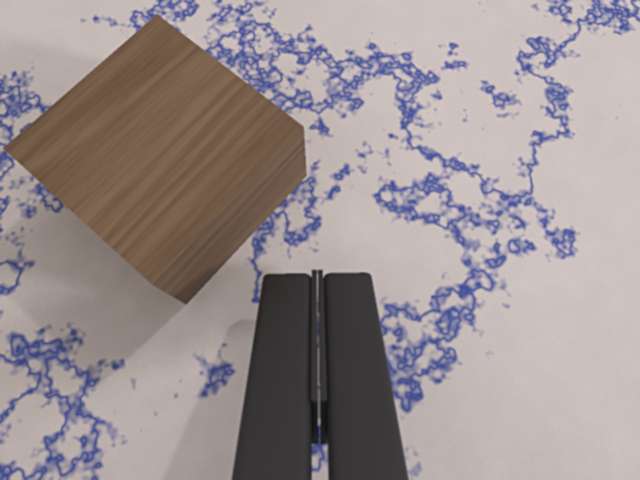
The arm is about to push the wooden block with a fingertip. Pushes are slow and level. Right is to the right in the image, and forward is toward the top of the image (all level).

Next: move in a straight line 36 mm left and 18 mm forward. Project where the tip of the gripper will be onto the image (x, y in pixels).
(169, 214)

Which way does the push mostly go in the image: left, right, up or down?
left

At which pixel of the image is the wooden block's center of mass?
(172, 163)

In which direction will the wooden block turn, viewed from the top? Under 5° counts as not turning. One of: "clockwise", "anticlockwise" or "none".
clockwise
